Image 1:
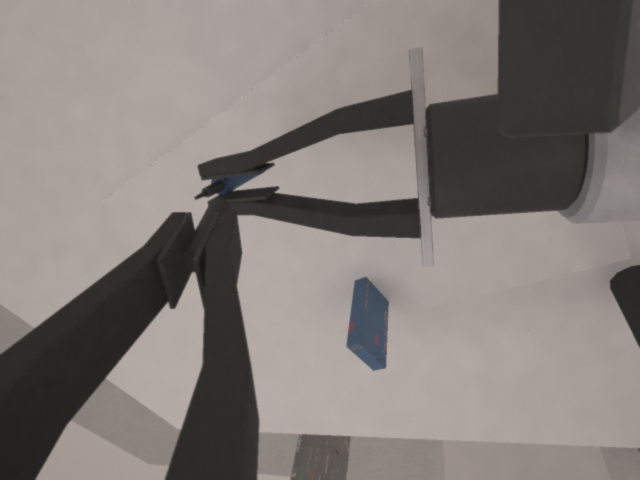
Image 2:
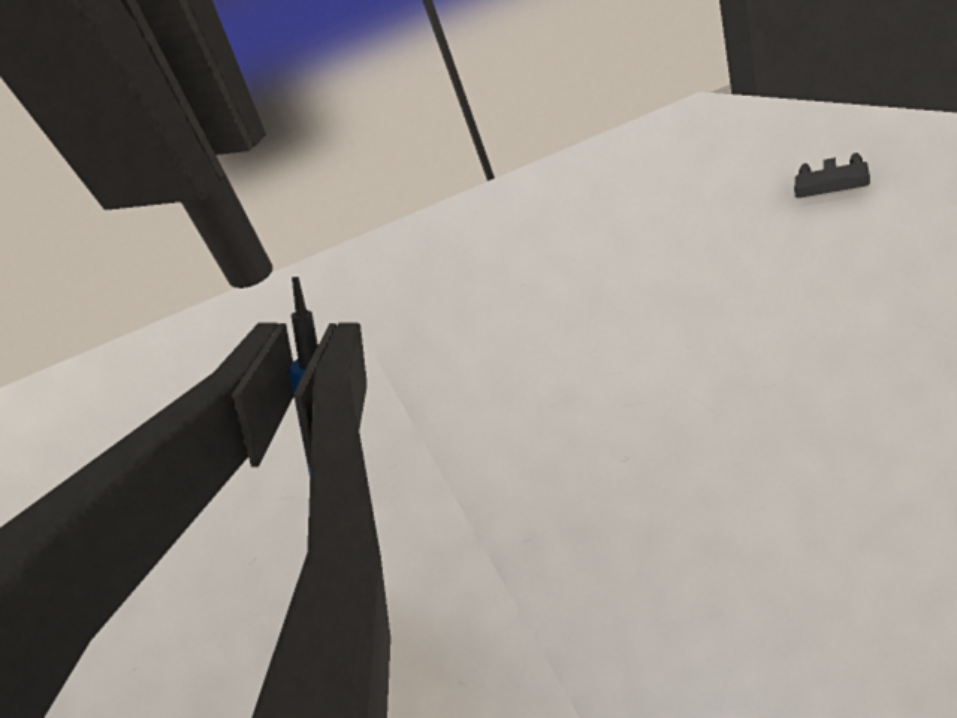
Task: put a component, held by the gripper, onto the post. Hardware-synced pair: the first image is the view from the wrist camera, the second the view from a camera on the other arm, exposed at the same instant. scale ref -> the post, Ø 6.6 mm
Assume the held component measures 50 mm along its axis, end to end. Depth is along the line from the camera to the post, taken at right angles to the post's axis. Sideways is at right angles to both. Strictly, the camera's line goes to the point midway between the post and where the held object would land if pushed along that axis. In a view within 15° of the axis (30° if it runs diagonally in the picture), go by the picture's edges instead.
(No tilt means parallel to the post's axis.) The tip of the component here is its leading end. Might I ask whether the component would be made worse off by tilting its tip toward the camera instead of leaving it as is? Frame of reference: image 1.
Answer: No
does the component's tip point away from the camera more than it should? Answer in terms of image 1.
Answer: yes
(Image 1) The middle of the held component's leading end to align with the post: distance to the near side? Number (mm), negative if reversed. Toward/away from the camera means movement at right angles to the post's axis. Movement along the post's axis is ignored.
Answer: -16
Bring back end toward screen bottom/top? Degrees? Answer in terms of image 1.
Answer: Toward screen top, 14°
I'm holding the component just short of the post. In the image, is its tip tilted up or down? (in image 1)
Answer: Up
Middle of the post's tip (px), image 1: (195,198)
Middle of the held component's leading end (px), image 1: (220,206)
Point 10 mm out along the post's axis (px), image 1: (185,203)
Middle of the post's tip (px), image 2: (295,277)
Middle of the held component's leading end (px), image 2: (251,275)
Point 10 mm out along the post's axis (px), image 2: (289,242)
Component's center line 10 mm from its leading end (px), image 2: (231,239)
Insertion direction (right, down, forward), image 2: [0.00, 0.86, 0.50]
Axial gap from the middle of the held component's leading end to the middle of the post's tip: 8 mm
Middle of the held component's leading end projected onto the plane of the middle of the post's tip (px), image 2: (258,306)
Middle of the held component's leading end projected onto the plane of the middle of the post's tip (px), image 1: (227,202)
